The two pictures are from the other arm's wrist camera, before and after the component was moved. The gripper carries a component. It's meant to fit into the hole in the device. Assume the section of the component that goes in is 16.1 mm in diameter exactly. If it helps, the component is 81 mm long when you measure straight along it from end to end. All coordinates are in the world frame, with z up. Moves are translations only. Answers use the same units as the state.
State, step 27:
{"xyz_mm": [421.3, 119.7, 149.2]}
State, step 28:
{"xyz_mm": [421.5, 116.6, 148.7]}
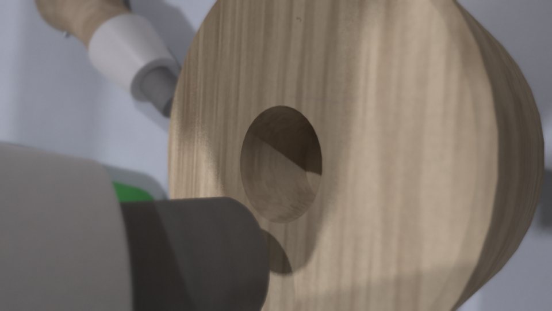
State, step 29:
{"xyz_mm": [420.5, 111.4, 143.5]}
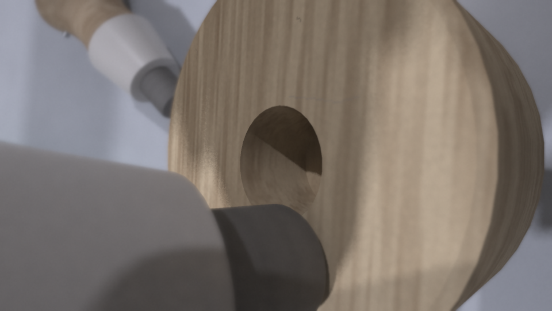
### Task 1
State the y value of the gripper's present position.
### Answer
111.4

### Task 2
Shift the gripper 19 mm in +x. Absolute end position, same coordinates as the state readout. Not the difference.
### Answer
[439.5, 111.4, 143.5]

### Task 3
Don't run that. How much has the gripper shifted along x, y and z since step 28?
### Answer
[-1.0, -5.2, -5.2]
